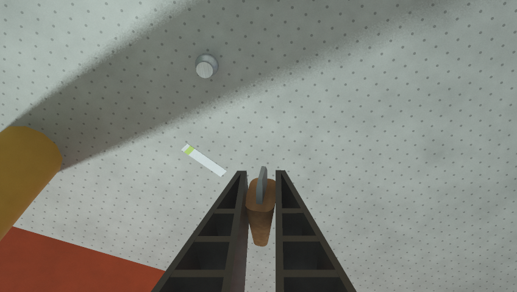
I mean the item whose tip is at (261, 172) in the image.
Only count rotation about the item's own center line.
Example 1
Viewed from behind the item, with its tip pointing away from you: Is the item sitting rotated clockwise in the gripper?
no
